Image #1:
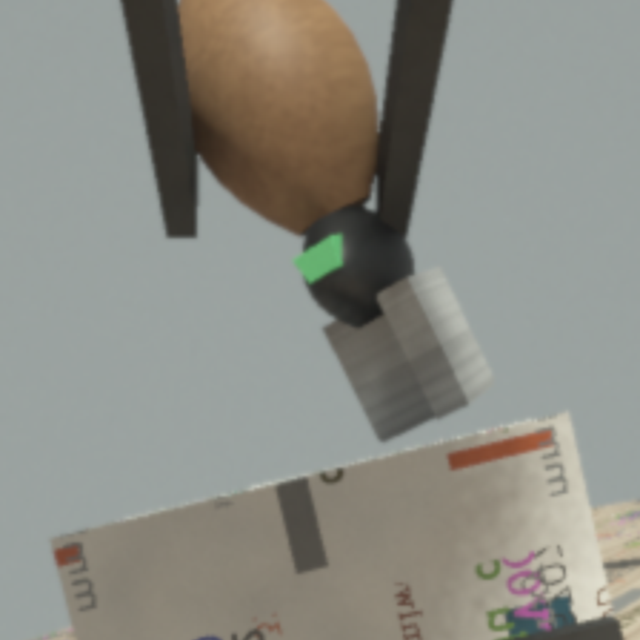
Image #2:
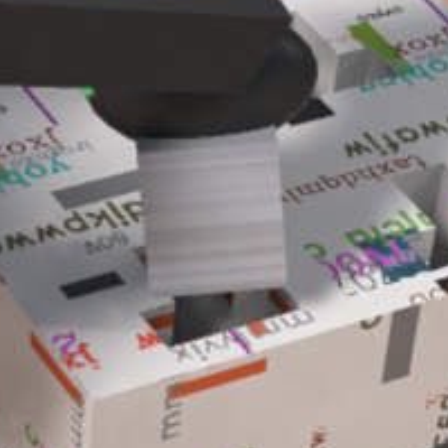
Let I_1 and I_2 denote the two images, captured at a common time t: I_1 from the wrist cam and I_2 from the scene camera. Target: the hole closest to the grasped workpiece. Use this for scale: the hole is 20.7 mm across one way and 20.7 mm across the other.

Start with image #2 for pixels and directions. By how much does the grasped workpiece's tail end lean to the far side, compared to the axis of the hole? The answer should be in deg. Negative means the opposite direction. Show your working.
Tip at (216, 262)
20 mm back along its center line: (205, 125)
If it were straight, that would be at (230, 140)
The difference has a component of 15.4 px to the far side
At about 4.49 px/mm, that's 15.4 / 4.49 = 3.4 mm
Its tail end leans asin(3.4 / 20) = 10° that way, so its tip points to the near side
Final answer: +10
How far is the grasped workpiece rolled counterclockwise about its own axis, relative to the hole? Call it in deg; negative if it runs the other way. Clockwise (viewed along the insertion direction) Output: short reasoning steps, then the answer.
Across its tip, its midline runs from (152, 267) to (280, 256)
Matched to the hole, that would run from (160, 280) to (272, 244)
So it's rolled about 28° clockwise
Final answer: -28
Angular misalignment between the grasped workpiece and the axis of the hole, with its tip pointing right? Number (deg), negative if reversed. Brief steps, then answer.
Tip at (216, 262)
20 mm back along its center line: (205, 125)
If it were straight, that would be at (230, 140)
The difference has a component of 26.4 px left
At about 7.67 px/mm, that's 26.4 / 7.67 = 3.4 mm
Its tail end leans asin(3.4 / 20) = 10° that way, so its tip points right
Final answer: +10
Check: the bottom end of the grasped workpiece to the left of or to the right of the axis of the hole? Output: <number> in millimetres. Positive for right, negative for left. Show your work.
Tip at (216, 262), hole at (197, 284)
Gap along the axis ≈ 4.2 mm
Pushed straight in, it lands at (214, 286)
Its miss has a component of 16.7 px right
Scale that way ≈ 7.39 px/mm
Offset = 16.7 / 7.39 = 2.3 mm
Final answer: +2.3
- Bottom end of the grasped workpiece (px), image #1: (434, 417)
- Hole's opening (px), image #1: (433, 444)
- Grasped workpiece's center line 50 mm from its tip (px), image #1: (292, 131)
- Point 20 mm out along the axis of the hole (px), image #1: (404, 321)
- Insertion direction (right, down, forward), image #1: [0.24, 0.97, 0.06]
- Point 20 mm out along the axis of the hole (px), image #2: (210, 163)
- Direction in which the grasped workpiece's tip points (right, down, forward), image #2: [0.07, 0.83, 0.55]
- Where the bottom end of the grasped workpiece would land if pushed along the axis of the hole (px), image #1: (440, 442)
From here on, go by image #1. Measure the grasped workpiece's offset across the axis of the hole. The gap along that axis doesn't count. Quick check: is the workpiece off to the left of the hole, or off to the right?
It's off to the right.
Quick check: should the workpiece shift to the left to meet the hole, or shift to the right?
It should shift to the left.
